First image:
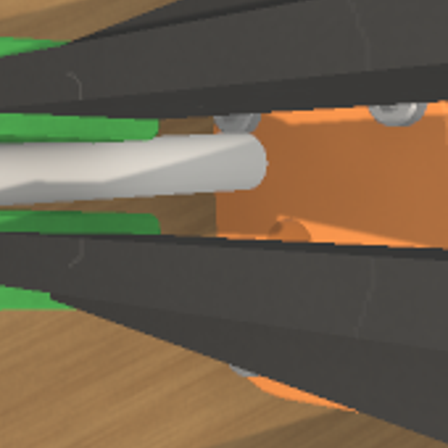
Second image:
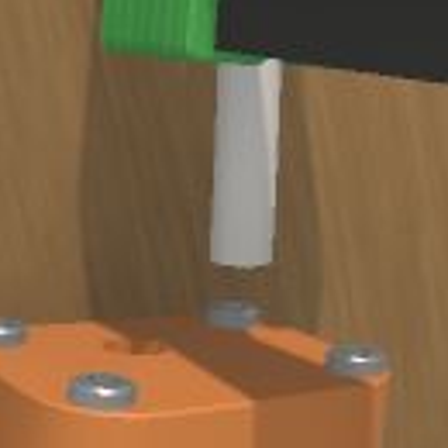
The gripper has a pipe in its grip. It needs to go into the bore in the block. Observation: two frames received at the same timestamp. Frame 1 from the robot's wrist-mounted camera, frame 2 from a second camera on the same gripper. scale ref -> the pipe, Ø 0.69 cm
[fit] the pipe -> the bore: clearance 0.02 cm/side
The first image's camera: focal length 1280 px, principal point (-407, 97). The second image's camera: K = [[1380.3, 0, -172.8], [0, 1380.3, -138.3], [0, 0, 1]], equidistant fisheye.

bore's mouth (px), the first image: (289, 247)
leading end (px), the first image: (243, 161)
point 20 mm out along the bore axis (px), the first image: (159, 251)
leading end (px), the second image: (240, 259)
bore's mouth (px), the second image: (134, 347)
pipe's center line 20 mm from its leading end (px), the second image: (248, 78)
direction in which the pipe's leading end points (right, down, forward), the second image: [-0.02, 1.00, -0.07]
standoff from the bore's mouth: 9.9 mm
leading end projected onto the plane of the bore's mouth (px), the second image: (232, 346)
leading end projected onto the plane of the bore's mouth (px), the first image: (307, 160)
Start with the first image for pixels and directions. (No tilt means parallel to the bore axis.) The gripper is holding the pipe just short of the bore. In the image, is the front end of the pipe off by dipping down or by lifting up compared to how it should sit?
up
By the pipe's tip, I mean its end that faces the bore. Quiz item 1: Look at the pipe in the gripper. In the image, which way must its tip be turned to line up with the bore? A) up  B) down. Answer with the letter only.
B
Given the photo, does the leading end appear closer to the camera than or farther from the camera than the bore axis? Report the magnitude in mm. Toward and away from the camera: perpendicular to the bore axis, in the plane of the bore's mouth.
closer, 3.5 mm
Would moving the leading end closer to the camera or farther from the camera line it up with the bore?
farther
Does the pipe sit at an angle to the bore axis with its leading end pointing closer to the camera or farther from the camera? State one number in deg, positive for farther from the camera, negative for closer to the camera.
0
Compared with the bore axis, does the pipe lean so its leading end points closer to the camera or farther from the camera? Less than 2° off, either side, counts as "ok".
ok
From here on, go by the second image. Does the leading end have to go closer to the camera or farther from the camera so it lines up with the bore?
closer
